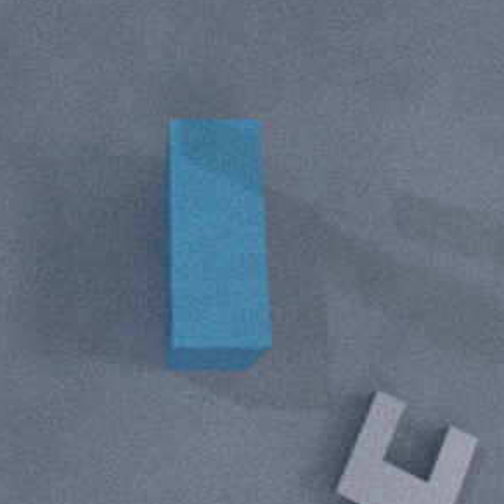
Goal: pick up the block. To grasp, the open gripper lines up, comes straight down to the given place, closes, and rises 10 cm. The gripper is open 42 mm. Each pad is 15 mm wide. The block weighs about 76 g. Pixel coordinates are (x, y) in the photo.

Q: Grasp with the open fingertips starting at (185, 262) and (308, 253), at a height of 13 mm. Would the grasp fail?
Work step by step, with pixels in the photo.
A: Way in: a finger hits the block at (188, 255).
Answer: Yes.
